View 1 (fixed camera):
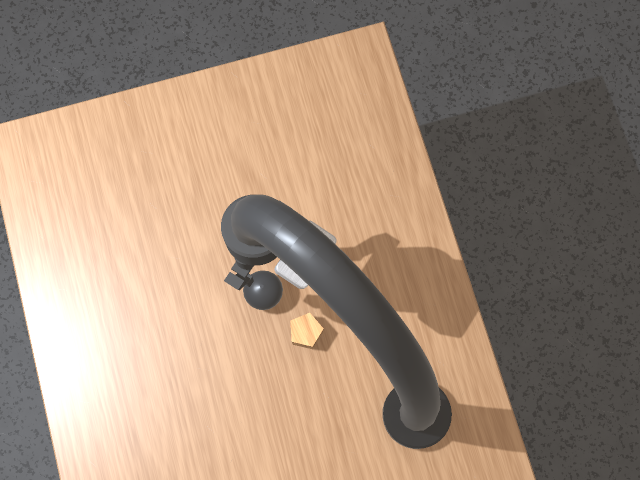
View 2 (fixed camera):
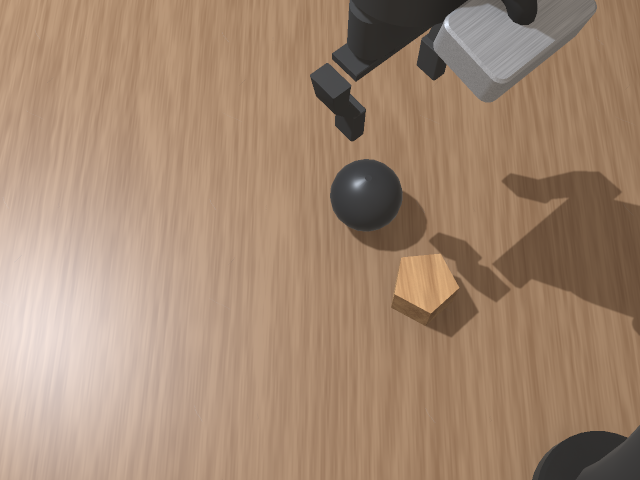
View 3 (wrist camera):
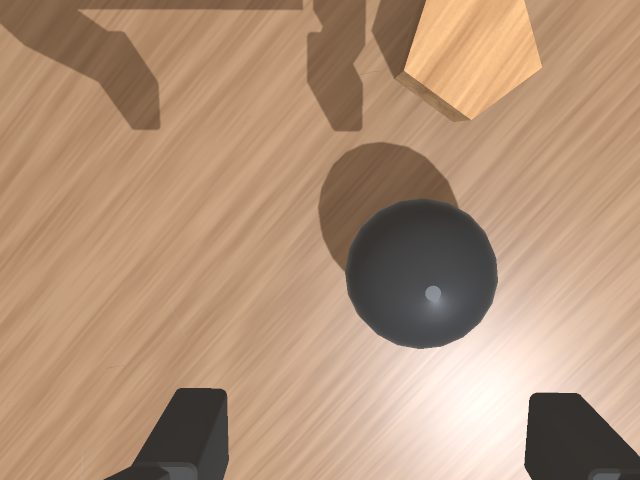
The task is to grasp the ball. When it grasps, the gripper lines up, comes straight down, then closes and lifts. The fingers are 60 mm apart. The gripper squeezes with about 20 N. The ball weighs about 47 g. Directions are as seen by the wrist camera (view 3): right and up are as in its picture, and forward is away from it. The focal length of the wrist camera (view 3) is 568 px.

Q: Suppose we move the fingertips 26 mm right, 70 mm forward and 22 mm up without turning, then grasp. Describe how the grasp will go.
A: It slips out of the fingers as they lift.

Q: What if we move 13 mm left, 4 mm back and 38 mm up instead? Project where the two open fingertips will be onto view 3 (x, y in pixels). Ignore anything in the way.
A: (158, 239) and (466, 242)

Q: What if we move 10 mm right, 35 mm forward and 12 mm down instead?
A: (287, 430) and (516, 433)
